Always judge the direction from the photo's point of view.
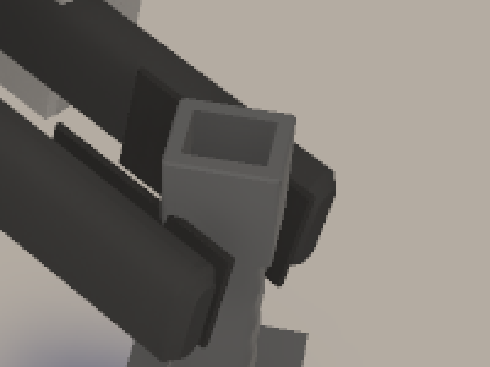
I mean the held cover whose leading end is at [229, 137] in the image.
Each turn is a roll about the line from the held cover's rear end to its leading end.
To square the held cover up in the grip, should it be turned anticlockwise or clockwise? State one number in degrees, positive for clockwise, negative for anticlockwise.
+29

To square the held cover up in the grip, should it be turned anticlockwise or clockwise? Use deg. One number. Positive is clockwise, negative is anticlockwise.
+29
